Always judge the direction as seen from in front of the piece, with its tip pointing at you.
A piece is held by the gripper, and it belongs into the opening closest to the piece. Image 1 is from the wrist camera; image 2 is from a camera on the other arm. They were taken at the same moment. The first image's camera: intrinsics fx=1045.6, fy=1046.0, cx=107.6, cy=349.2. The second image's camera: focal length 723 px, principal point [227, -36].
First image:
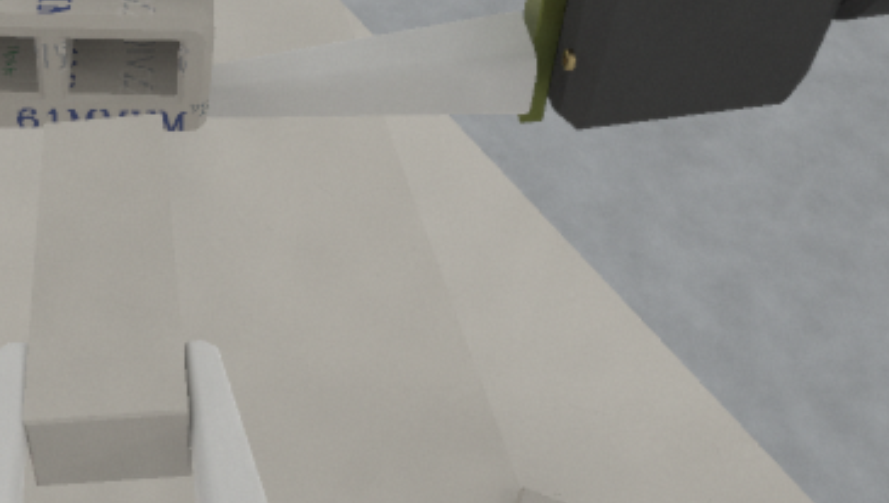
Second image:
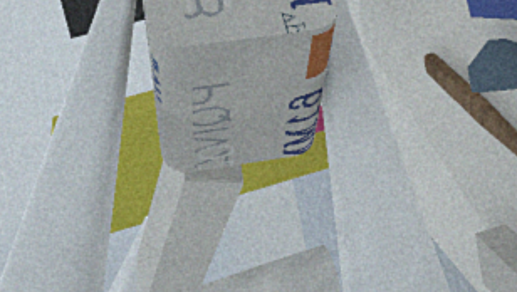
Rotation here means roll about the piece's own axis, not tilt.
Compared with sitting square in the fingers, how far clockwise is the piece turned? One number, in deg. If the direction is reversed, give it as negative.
5
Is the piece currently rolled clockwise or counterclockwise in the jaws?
clockwise
